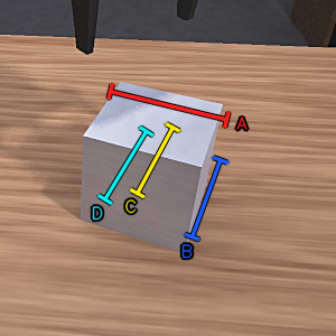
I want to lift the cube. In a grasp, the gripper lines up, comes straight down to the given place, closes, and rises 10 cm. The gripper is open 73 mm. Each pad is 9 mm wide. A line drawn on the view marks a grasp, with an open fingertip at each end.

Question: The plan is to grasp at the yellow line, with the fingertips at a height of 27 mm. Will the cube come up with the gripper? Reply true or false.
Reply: false
